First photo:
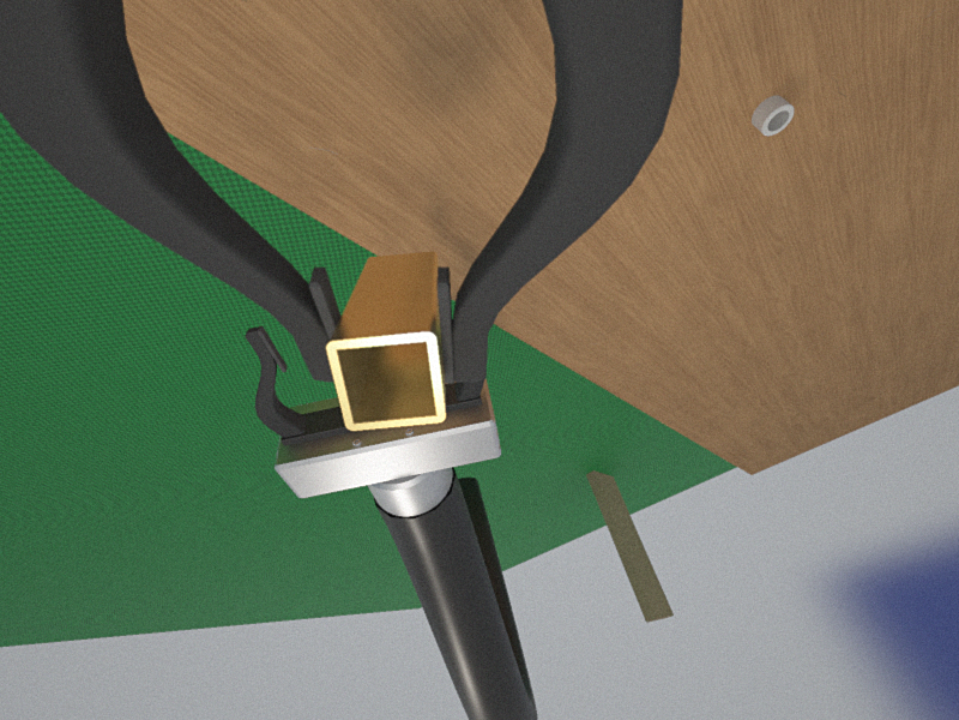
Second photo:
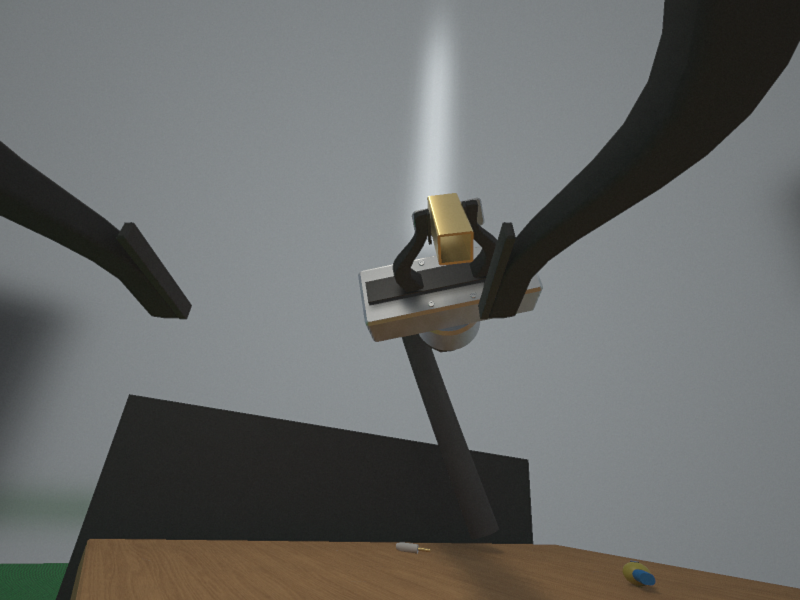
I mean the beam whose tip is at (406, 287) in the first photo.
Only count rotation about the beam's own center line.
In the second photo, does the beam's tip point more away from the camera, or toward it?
Toward
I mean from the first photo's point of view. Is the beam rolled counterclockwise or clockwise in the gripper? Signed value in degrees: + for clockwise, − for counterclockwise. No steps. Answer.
-4
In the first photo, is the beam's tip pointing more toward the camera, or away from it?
Away
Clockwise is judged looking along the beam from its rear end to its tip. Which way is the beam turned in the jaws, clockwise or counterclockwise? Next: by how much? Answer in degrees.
Counterclockwise, 4°
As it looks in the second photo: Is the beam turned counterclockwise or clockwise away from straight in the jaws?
Clockwise
